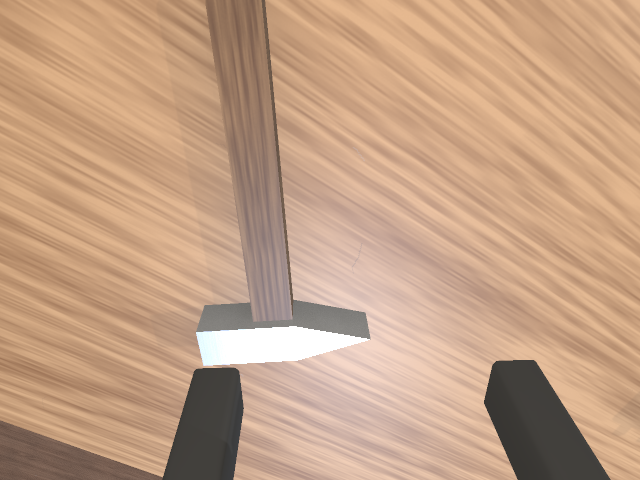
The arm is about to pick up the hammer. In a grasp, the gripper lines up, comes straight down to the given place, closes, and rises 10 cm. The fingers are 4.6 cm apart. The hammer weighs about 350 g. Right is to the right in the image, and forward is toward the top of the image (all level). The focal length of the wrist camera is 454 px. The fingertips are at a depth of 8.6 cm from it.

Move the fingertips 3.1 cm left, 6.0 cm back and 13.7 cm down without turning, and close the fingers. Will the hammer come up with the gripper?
Yes

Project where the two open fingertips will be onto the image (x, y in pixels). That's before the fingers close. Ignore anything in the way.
(224, 270) and (313, 268)

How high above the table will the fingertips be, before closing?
1.3 cm

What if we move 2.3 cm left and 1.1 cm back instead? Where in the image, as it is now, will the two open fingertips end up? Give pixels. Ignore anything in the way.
(132, 427) and (364, 421)

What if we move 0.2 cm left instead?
(231, 385) and (474, 379)
